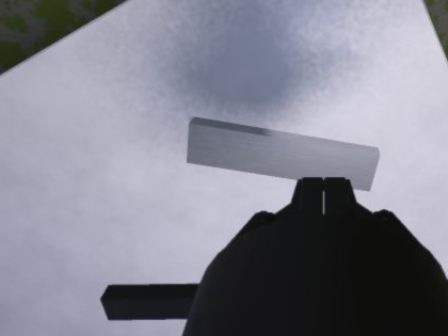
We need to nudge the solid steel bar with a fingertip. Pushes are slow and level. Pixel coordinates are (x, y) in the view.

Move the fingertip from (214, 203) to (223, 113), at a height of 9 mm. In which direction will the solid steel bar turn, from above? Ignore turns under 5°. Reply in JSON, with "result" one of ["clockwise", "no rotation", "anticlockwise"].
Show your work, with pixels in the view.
In the view, it goes mostly up.
The center of mass is at (284, 155).
The push's line passes left of the center of mass.
Pushing up, left of the center of mass, turns it clockwise.
Answer: {"result": "clockwise"}
